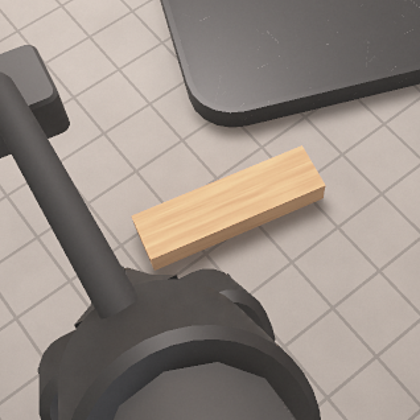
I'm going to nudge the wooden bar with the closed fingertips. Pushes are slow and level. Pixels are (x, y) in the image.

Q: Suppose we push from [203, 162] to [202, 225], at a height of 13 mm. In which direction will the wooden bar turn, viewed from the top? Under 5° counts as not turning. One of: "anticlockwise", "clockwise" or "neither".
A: anticlockwise
